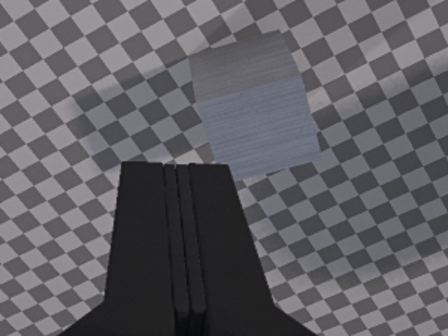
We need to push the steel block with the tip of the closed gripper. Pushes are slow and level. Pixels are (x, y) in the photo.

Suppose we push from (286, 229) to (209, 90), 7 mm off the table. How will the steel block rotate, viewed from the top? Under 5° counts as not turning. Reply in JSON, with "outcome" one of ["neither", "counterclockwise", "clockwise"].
{"outcome": "clockwise"}
